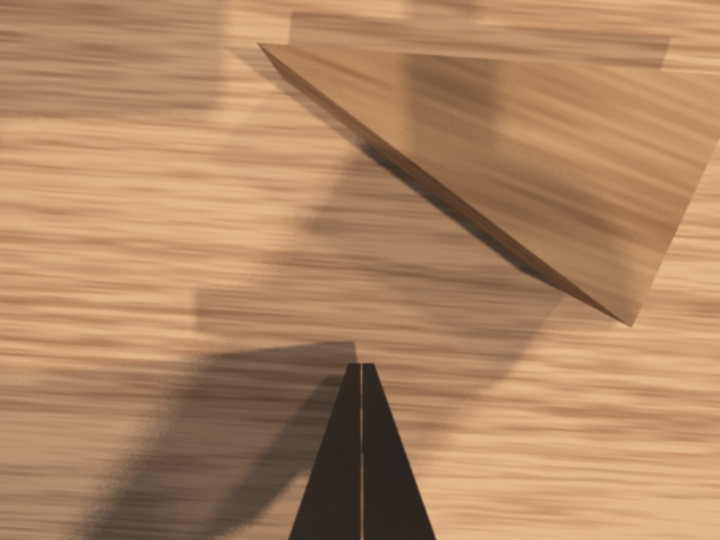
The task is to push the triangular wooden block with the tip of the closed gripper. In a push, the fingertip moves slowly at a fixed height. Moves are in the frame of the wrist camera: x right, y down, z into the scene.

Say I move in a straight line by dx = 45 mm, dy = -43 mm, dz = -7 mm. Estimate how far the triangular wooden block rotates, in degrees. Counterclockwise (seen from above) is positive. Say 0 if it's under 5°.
37

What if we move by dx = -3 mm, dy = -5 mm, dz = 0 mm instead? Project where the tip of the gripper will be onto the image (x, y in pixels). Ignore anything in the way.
[346, 365]

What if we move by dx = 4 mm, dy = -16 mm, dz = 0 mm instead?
[380, 315]

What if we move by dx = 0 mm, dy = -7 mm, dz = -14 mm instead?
[361, 370]
